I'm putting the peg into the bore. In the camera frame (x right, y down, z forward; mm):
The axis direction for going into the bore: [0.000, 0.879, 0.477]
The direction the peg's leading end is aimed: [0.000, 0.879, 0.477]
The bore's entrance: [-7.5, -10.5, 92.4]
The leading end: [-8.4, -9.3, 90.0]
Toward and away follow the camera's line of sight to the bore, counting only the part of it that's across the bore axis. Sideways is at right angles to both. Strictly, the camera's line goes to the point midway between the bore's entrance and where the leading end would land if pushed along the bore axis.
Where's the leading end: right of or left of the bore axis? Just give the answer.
Left
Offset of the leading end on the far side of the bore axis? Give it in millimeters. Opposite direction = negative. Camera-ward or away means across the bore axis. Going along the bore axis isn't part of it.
-3
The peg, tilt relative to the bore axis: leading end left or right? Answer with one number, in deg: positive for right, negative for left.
0
